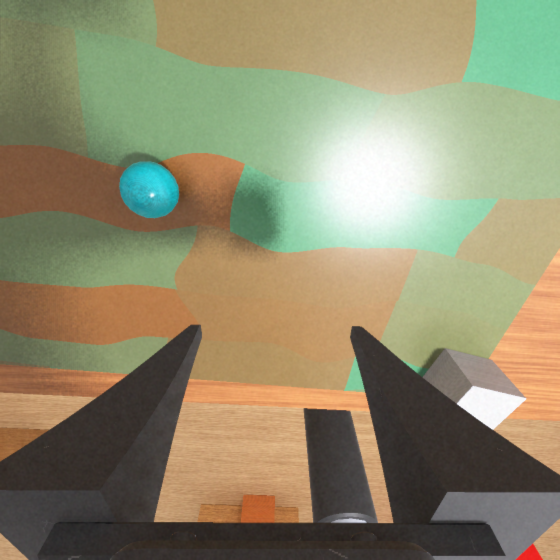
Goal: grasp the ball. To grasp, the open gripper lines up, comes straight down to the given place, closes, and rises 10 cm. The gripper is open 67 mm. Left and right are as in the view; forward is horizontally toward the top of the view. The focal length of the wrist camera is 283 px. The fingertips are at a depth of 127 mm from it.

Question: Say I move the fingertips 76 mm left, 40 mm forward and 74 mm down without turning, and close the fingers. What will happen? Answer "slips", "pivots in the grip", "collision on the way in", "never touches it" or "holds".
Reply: holds

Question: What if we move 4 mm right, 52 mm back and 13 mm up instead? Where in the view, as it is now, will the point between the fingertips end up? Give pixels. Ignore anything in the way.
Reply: (284, 428)

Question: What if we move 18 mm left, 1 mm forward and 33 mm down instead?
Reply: (244, 290)

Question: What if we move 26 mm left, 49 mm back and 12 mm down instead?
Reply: (231, 385)

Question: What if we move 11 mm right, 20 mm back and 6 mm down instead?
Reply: (298, 354)

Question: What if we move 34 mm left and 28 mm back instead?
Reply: (208, 375)

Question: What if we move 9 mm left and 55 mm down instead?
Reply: (261, 273)

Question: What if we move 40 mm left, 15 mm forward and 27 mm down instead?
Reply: (196, 272)

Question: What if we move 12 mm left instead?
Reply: (248, 330)
